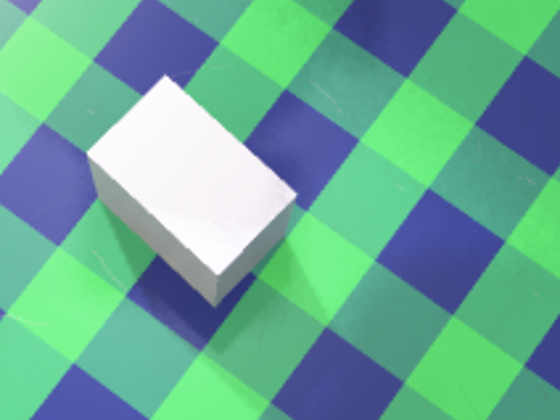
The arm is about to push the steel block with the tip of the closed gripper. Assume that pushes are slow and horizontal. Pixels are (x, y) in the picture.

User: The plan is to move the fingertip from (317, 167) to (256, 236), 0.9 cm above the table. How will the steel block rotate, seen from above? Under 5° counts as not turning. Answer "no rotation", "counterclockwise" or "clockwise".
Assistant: clockwise
